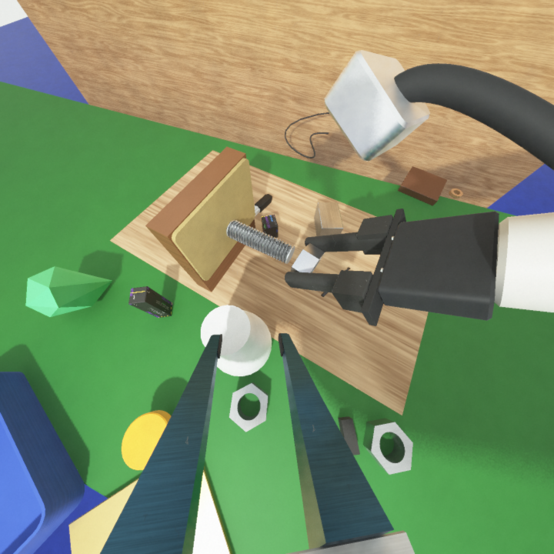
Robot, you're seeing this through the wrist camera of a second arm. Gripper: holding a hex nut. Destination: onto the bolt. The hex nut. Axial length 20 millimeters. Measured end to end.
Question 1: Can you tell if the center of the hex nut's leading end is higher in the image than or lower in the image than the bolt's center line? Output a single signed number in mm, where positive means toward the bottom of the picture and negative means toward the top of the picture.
0
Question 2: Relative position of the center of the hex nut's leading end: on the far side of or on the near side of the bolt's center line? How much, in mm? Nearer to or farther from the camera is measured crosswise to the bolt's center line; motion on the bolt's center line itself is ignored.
Hard to tell from this view: somewhere between 21 mm to the near side and 7 mm to the far side. I'd look again from closer, or from another side.
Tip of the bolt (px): (290, 255)
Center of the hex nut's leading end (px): (299, 259)
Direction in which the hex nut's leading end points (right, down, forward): [-0.82, -0.55, 0.17]
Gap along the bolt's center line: 11 mm
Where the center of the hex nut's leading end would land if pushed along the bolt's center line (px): (290, 255)
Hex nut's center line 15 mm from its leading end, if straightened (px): (310, 264)
